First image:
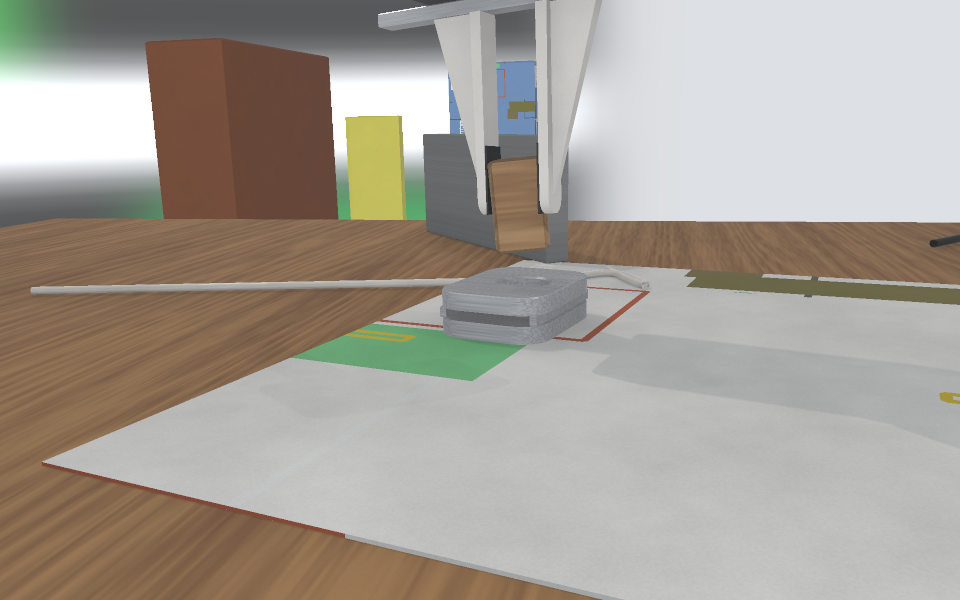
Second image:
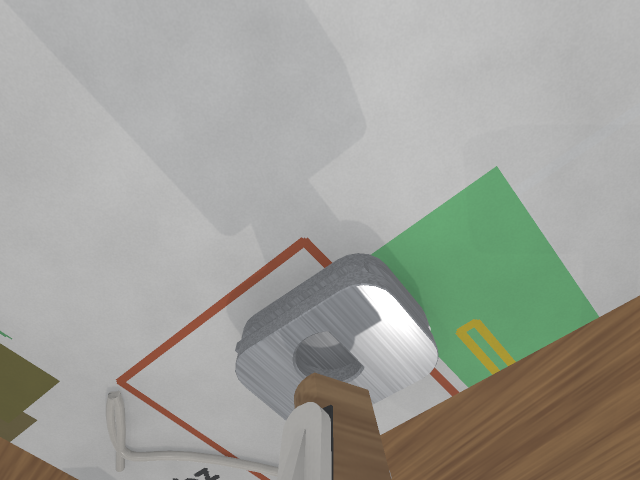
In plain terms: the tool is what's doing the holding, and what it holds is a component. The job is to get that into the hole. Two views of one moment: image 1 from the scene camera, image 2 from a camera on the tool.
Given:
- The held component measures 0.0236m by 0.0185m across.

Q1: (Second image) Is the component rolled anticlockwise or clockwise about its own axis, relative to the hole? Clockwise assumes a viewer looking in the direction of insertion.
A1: anticlockwise
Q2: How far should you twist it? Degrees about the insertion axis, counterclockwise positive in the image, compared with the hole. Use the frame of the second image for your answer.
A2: -24
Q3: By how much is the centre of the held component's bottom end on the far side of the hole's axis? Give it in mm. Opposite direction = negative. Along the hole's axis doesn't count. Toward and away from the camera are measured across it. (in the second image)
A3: -0.1
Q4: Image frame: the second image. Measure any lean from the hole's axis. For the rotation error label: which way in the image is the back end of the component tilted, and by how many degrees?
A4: Right, 5°
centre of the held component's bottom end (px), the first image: [523, 248]
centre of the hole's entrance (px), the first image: [523, 281]
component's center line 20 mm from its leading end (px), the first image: [519, 203]
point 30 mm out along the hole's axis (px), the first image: [523, 213]
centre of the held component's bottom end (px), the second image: [331, 392]
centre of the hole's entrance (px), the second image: [329, 360]
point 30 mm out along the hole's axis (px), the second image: [332, 436]
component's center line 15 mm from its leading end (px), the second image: [337, 434]
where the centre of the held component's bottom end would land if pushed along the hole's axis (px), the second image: [329, 359]
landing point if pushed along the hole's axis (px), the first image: [523, 281]
